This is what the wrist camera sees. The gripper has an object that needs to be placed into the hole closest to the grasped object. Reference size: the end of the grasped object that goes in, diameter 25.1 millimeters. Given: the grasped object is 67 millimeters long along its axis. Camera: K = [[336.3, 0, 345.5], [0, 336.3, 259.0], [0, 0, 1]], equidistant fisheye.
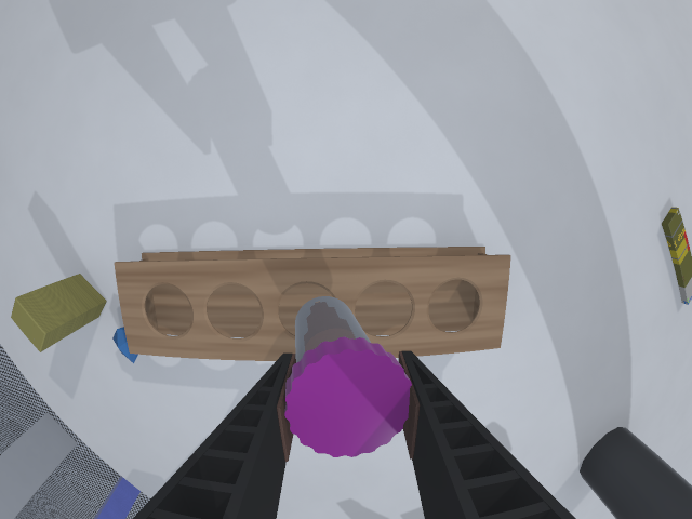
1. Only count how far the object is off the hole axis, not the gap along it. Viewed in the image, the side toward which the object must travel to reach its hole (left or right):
Left
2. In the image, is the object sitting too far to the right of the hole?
Yes
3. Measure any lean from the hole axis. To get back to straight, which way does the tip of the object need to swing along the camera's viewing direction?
Toward the camera
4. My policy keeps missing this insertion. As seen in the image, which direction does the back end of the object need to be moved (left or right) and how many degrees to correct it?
Left, 5 degrees
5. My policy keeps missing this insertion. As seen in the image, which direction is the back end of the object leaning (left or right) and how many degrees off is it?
Right, 5 degrees
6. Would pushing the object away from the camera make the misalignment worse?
No
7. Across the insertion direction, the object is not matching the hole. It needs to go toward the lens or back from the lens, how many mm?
Back from the lens, 1 mm.
